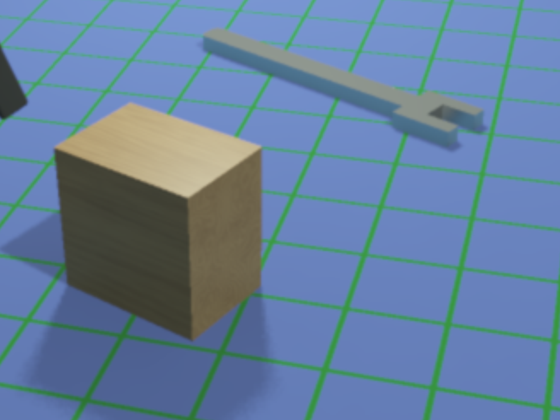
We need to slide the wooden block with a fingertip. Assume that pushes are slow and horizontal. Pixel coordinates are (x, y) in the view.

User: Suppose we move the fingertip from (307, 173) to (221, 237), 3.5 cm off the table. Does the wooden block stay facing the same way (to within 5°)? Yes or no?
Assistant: No
